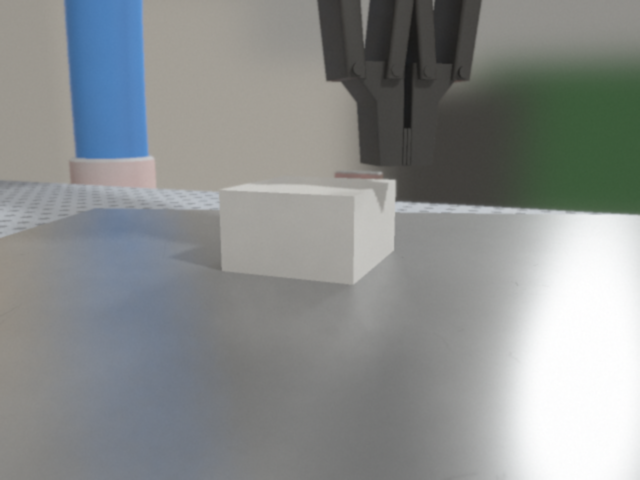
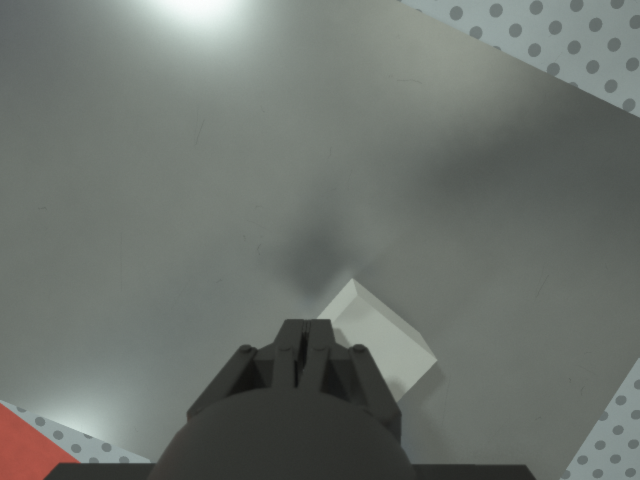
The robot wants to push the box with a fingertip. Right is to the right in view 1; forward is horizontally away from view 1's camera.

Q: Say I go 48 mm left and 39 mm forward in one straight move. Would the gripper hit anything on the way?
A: No.
